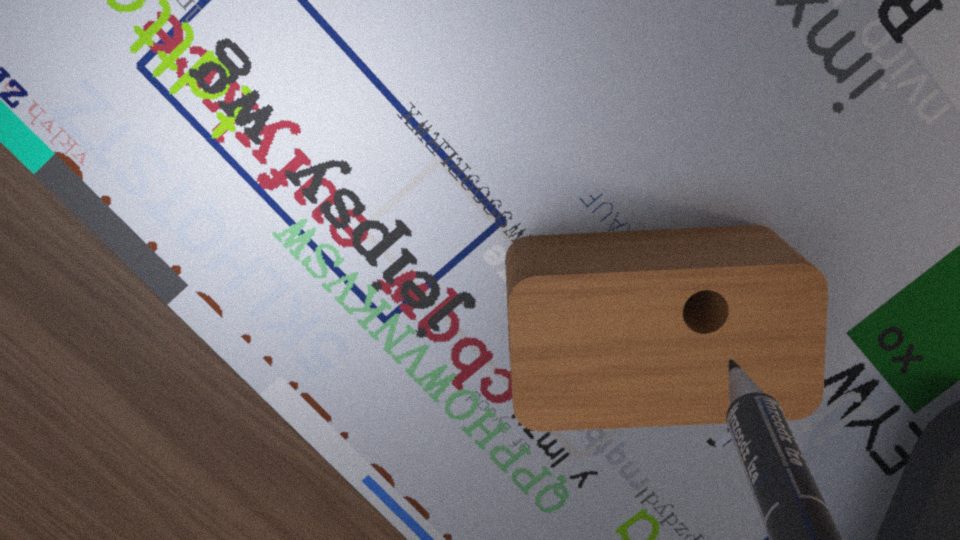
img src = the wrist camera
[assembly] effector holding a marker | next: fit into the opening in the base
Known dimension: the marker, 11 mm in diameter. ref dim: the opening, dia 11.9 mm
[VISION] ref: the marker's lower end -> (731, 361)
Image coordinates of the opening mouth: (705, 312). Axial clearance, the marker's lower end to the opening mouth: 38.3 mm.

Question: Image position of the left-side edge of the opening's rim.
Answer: (682, 312)
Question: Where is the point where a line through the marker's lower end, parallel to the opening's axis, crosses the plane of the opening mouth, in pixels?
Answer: (695, 307)
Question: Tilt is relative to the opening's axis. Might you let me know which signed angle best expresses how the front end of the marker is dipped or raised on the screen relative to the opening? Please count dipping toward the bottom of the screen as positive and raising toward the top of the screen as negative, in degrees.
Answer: -9°
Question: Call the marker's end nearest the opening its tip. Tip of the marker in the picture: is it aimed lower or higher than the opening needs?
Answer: higher
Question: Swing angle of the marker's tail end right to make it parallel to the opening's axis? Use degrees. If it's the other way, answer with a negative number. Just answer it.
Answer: 1
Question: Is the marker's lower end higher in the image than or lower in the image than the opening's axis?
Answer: higher
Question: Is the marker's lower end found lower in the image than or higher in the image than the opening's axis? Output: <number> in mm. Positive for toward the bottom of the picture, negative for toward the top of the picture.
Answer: -1
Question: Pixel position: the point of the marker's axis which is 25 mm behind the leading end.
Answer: (757, 424)
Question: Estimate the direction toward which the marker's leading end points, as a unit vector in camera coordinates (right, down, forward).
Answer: [0.02, -0.41, 0.91]
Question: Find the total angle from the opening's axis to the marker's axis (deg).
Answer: 9
